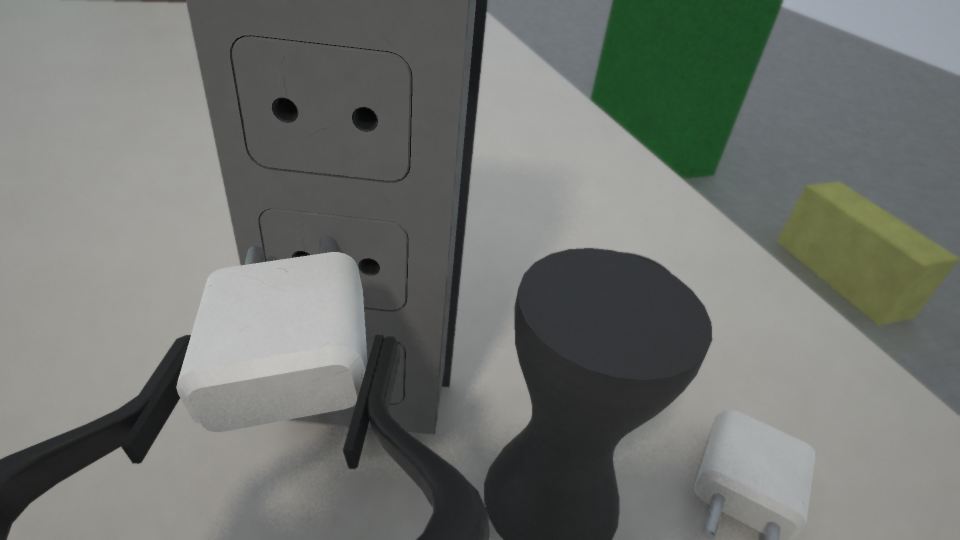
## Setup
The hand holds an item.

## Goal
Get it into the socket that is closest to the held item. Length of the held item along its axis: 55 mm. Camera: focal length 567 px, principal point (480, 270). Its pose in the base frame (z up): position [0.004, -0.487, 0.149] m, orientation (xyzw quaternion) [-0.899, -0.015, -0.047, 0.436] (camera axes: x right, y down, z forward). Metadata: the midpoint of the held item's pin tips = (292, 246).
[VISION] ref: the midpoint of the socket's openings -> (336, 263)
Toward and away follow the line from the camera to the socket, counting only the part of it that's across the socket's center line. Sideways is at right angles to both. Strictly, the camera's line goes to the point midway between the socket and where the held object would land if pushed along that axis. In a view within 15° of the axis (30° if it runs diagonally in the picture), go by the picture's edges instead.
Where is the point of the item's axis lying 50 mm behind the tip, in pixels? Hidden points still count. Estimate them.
(278, 381)

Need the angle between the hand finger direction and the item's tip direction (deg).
15 deg

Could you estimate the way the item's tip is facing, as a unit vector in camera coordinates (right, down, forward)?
[-0.20, -0.59, 0.78]

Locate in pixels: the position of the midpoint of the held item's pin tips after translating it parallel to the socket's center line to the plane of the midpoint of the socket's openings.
(295, 240)

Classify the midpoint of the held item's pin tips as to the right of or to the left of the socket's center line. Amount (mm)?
Left, 13 mm

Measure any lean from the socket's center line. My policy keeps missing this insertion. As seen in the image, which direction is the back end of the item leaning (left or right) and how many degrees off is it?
Right, 12 degrees

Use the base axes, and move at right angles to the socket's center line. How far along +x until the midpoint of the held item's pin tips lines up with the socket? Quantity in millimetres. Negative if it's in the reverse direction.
11

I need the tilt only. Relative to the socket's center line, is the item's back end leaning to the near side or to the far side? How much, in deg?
Near side, 8 deg

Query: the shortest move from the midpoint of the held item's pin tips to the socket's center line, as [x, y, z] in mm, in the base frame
[10.9, -0.7, -6.6]

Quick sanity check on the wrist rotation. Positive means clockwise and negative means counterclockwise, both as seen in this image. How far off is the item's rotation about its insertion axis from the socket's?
-8°

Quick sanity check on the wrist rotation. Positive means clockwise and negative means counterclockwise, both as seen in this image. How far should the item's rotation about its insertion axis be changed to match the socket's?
8°

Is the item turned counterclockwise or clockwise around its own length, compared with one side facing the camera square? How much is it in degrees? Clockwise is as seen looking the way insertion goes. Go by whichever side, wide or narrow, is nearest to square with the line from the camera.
Counterclockwise, 18 deg

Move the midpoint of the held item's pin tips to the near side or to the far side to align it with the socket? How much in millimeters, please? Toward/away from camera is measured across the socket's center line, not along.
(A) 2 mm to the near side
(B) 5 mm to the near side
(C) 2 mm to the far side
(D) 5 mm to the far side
C

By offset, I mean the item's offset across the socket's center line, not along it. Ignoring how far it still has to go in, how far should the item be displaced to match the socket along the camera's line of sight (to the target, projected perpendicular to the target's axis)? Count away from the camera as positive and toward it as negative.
+2 mm

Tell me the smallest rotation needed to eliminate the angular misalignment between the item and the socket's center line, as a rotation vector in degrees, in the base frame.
[2, 0, -15]

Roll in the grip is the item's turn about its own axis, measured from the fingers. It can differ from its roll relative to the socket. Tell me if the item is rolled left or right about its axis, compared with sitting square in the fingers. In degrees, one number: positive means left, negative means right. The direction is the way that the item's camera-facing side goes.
0

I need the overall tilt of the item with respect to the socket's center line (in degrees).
15 deg
